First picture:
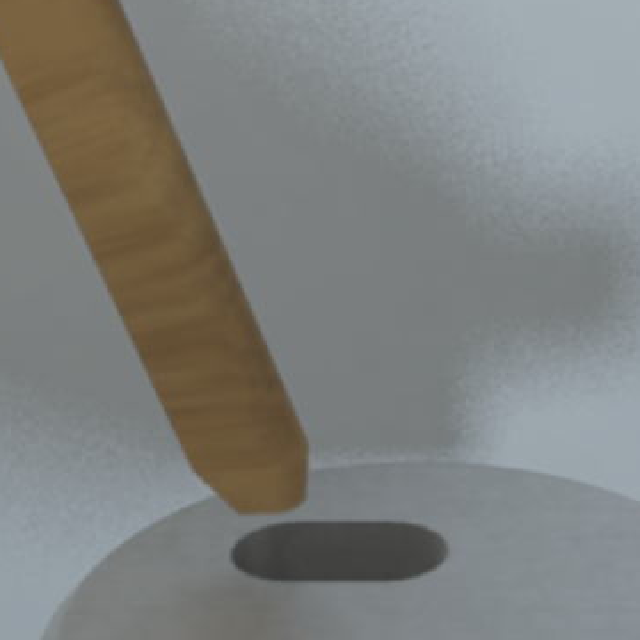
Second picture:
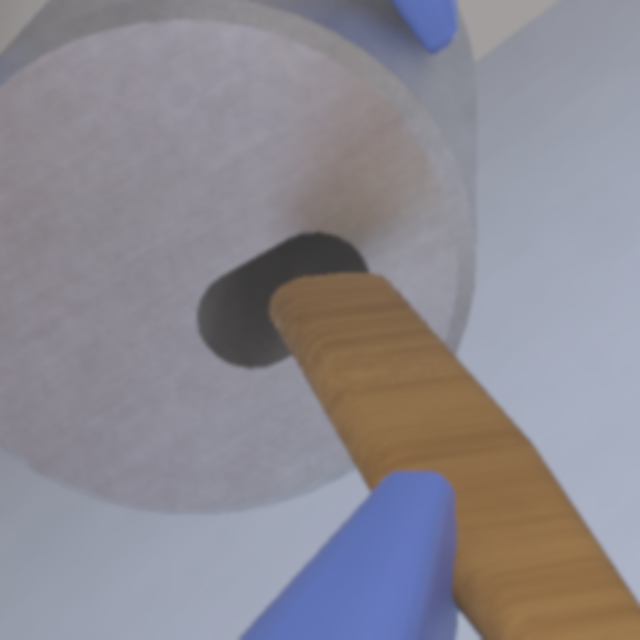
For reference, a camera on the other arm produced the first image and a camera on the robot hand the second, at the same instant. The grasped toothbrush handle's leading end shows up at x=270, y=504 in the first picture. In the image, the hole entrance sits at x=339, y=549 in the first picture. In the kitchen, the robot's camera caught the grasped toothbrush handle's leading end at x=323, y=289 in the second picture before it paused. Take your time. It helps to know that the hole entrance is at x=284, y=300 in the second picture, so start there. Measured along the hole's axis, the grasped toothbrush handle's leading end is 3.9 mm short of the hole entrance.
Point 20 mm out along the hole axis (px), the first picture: x=328, y=286
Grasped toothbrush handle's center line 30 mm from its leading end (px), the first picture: x=92, y=106
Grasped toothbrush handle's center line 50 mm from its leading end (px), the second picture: x=488, y=518
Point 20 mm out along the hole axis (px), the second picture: x=254, y=421
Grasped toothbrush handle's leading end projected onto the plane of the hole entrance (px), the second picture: x=327, y=269
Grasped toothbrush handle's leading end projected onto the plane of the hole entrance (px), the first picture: x=273, y=552
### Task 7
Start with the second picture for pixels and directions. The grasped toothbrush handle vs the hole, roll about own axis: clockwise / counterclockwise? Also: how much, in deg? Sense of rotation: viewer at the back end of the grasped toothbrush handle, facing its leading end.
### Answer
Clockwise, 31°
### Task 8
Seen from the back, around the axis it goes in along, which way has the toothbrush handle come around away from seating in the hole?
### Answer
Clockwise
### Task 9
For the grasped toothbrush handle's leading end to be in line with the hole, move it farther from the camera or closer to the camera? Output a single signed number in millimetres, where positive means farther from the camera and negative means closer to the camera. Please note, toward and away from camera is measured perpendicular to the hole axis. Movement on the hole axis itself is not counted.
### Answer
3.7
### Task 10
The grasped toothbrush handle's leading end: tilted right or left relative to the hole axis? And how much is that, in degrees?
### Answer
Left, 13°
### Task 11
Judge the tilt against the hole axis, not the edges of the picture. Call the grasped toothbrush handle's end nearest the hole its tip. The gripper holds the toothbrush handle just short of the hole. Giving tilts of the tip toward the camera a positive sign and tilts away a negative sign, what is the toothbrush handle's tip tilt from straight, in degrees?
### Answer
-14°
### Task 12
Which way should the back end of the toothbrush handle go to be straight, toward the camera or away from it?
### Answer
Away from the camera, by 14°.
